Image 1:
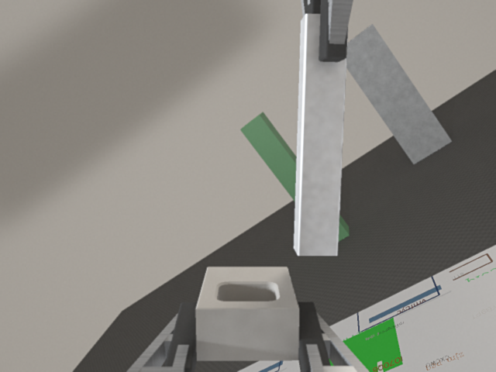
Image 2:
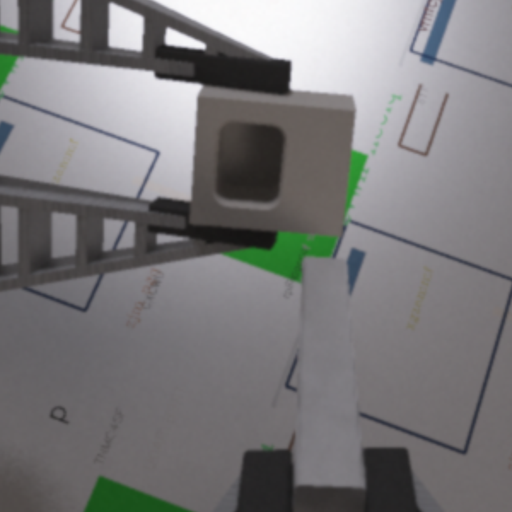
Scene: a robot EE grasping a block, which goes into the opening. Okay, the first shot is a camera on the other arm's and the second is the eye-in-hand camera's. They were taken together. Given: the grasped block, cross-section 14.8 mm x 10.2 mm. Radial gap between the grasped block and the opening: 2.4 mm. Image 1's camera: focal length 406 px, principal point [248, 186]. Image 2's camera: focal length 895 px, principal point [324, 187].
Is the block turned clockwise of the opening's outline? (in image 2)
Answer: No.
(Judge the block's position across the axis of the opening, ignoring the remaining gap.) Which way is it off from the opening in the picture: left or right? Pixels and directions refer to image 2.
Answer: Right
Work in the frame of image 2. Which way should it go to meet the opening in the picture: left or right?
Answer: Left
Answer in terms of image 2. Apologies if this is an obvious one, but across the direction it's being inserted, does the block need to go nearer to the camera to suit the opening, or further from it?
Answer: nearer
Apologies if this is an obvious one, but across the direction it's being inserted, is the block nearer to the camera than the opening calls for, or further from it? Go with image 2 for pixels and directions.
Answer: further
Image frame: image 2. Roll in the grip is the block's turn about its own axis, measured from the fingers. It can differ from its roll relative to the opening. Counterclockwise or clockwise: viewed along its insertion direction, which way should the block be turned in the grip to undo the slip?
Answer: It should be turned counterclockwise in the grip.
